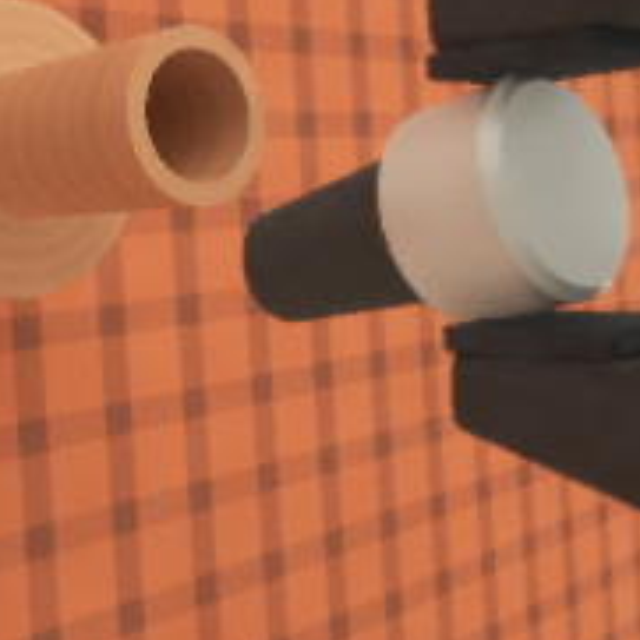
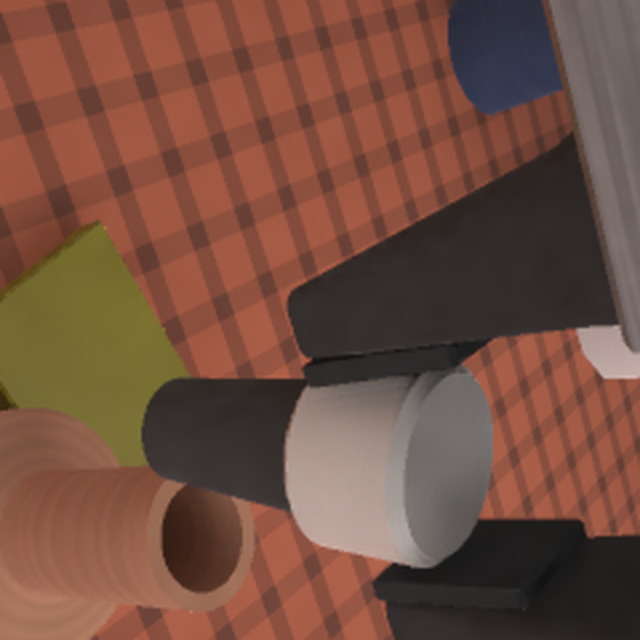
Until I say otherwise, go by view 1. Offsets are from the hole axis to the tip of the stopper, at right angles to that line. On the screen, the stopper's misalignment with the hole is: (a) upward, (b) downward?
(b) downward
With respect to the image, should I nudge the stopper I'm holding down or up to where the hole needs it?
up
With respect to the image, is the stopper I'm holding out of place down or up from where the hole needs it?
down
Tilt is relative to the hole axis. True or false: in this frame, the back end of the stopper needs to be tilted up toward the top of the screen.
False
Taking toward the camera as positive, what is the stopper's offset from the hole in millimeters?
-3.3 mm
